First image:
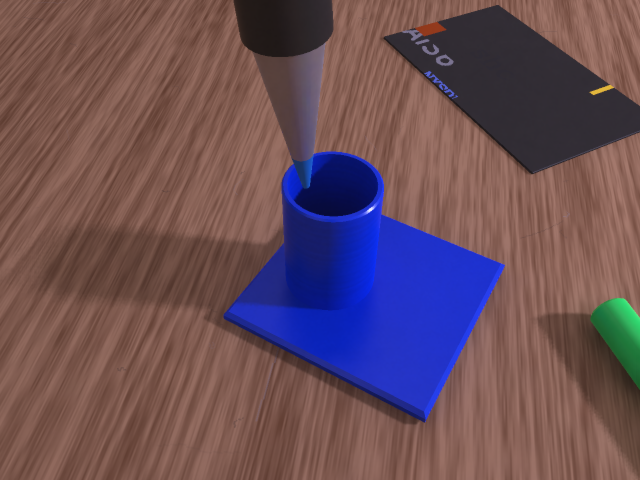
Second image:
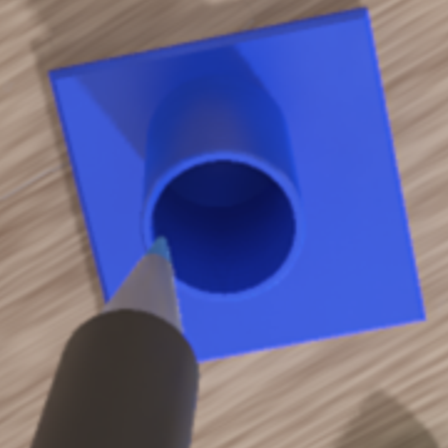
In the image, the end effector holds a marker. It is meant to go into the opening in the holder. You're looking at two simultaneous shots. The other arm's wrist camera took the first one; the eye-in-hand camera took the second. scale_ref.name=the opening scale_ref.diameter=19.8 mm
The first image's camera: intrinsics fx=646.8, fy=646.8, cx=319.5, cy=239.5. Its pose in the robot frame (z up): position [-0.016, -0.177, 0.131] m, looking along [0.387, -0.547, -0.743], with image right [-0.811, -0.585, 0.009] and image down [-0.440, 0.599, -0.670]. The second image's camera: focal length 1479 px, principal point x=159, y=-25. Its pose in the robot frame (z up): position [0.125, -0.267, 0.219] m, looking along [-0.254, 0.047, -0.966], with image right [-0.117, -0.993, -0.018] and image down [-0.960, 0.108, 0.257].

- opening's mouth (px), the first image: x=332, y=183
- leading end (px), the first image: x=306, y=185
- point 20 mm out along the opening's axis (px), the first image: x=335, y=108
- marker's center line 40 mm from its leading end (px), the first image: x=283, y=6
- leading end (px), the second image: x=160, y=242
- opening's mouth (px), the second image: x=222, y=227
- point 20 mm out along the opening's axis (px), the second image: x=226, y=296
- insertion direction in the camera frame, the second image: [0.02, -0.26, 0.97]
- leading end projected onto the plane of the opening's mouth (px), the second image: x=161, y=226
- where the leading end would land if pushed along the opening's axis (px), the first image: x=306, y=203

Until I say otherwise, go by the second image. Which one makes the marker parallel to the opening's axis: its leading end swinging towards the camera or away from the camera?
towards

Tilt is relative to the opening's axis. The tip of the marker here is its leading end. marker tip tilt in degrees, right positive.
4

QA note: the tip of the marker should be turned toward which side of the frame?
Left

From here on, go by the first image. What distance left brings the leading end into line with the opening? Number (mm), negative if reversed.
-6

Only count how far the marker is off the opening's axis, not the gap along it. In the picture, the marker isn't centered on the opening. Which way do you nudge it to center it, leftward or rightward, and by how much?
Rightward, 6 mm

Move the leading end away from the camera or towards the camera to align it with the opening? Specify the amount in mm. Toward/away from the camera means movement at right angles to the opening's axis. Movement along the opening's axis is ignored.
away, 6 mm

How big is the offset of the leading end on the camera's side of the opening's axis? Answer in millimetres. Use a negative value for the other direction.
6
